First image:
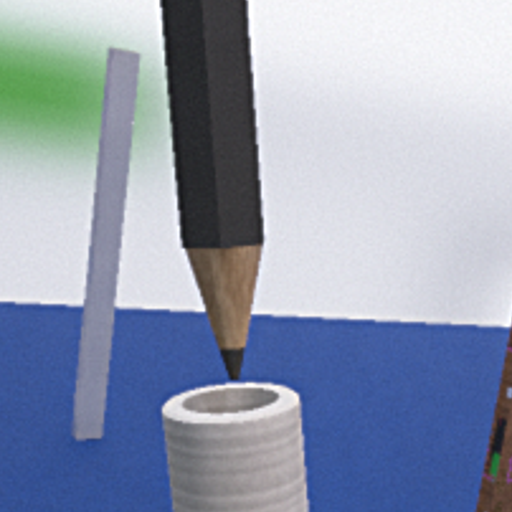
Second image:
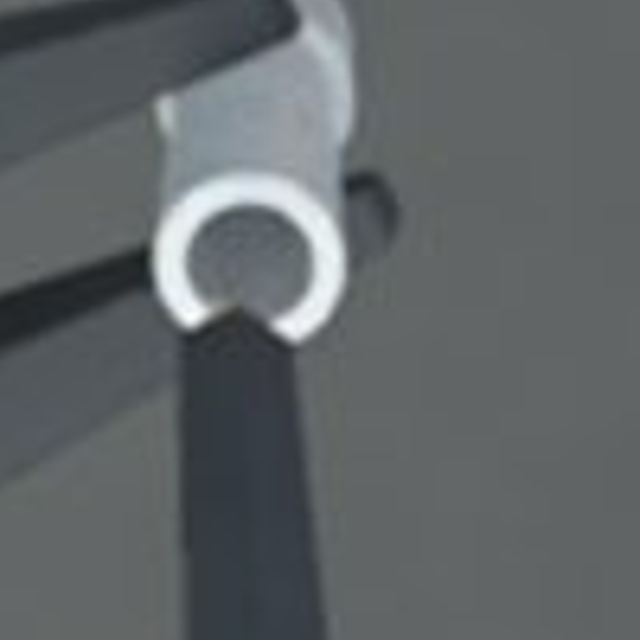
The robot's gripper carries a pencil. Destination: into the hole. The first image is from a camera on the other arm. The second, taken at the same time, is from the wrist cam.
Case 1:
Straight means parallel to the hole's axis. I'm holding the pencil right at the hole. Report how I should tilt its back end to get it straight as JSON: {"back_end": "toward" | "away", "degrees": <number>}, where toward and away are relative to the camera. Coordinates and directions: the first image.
{"back_end": "toward", "degrees": 2}
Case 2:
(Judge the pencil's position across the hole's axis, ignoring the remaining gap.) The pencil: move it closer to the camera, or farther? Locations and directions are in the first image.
Farther
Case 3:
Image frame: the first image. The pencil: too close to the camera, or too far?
Too close
